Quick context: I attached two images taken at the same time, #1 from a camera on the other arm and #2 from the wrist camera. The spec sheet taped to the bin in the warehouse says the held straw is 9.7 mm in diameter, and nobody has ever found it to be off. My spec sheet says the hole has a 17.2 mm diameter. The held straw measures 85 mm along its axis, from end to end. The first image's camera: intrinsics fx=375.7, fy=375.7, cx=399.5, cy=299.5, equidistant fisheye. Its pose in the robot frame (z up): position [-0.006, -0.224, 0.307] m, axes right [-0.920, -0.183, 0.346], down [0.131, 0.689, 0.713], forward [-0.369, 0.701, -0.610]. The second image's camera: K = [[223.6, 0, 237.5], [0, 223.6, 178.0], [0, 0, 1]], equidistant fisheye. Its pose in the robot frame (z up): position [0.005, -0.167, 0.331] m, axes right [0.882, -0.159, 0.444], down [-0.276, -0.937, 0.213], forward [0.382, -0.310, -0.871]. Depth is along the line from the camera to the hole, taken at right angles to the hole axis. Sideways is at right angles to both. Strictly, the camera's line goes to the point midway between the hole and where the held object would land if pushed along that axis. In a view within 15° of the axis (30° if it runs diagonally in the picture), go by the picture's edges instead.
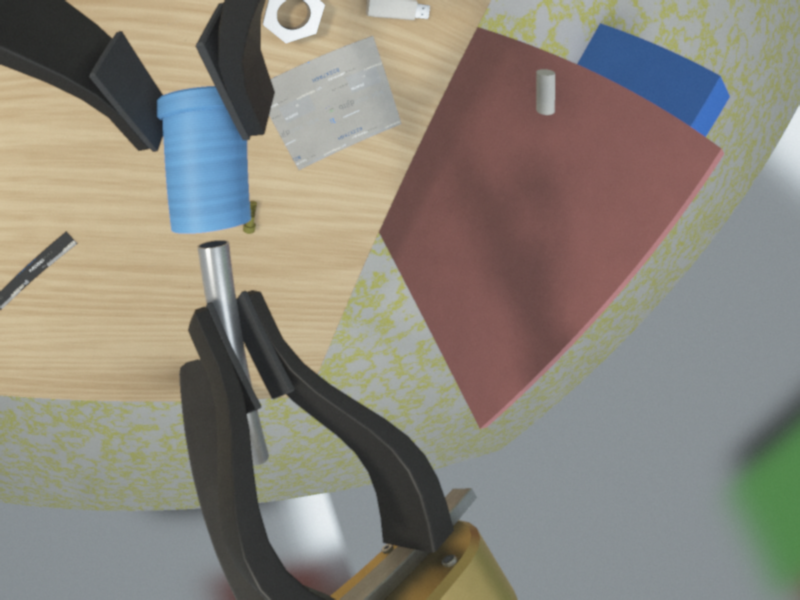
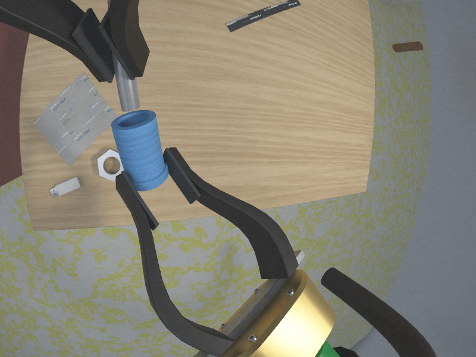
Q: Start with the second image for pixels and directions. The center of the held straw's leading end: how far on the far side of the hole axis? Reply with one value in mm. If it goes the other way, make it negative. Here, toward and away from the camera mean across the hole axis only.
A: 0.0
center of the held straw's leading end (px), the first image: [213, 244]
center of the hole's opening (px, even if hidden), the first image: [210, 223]
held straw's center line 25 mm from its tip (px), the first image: [224, 321]
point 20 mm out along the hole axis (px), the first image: [219, 288]
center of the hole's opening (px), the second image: [133, 119]
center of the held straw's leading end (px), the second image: [131, 107]
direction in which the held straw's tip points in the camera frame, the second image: [-0.03, 0.77, 0.63]
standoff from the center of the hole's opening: 6.2 mm
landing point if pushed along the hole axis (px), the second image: [133, 119]
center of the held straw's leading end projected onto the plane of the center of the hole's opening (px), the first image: [210, 223]
